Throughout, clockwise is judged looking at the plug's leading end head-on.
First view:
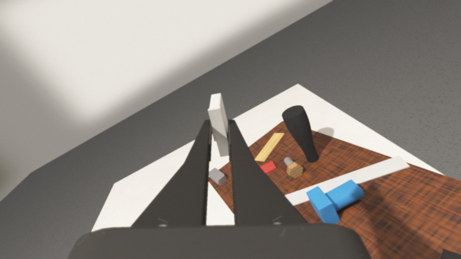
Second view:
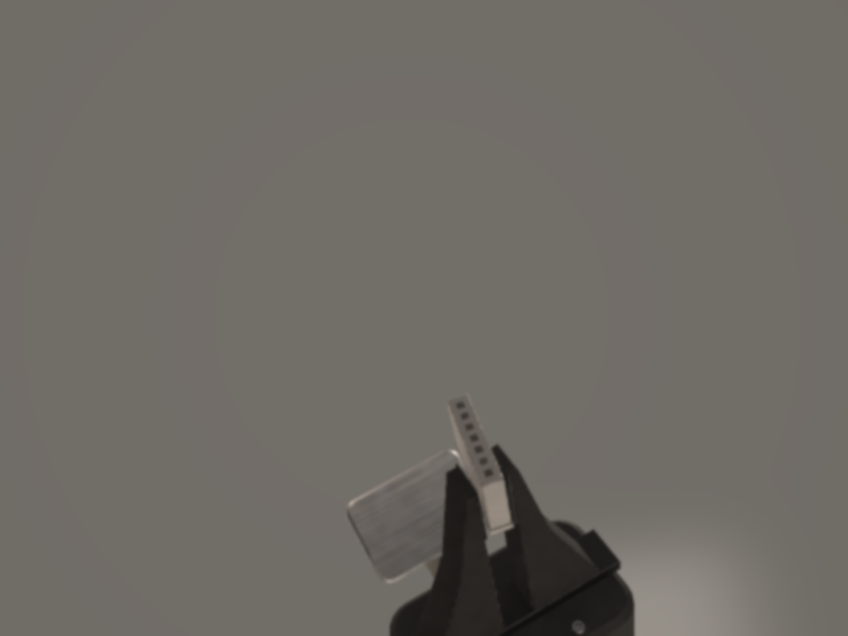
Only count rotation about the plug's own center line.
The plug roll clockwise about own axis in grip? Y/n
yes

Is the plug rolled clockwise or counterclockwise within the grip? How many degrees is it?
clockwise, 12.1°
